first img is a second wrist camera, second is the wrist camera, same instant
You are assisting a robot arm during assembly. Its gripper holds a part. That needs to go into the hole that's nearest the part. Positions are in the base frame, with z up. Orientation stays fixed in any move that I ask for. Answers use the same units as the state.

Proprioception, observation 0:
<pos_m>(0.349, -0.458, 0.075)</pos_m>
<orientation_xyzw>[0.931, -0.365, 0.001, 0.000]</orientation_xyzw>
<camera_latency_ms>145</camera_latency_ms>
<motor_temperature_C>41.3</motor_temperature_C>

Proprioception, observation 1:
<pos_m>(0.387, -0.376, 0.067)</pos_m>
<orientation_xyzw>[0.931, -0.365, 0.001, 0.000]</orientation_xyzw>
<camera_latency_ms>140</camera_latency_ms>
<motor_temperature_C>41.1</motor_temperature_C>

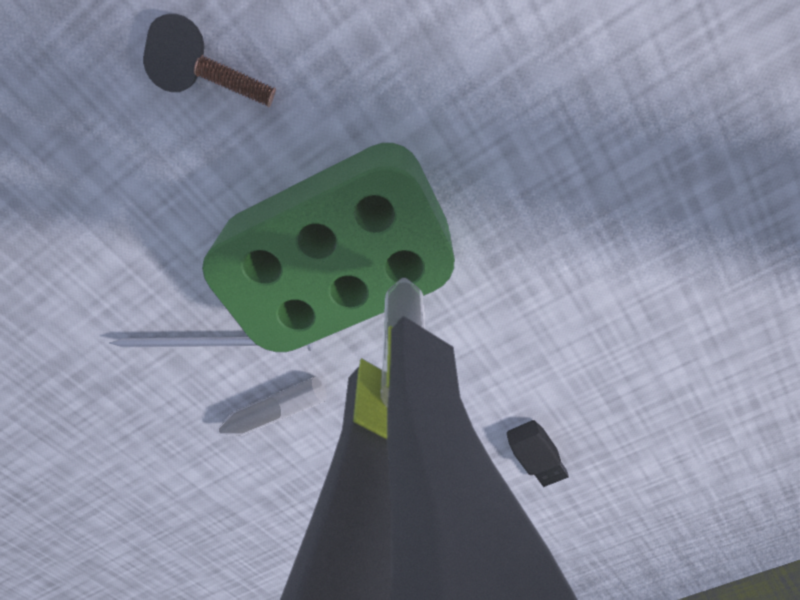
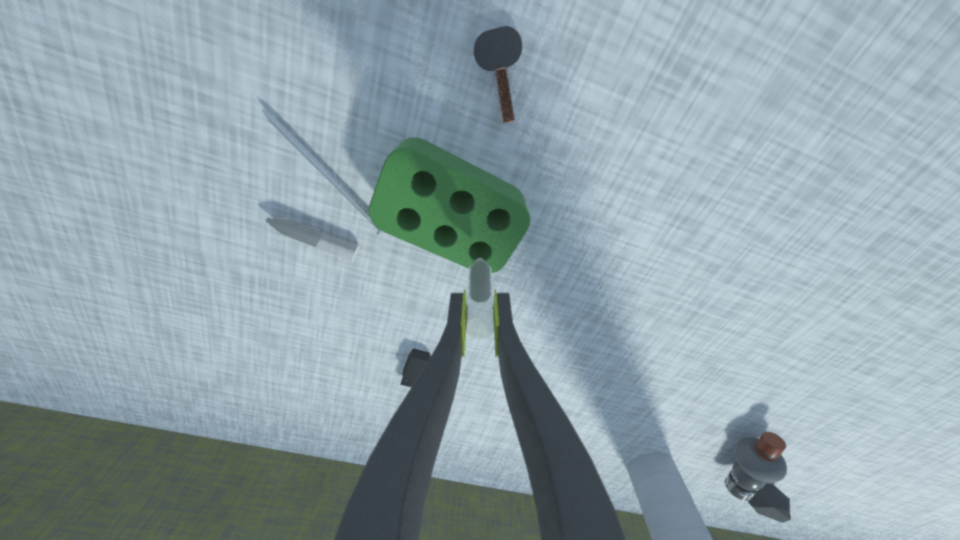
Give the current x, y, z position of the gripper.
(0.387, -0.376, 0.067)

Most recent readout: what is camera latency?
140 ms

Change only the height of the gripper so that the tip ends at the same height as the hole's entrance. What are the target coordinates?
(0.387, -0.376, 0.059)

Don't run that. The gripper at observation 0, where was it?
(0.349, -0.458, 0.075)
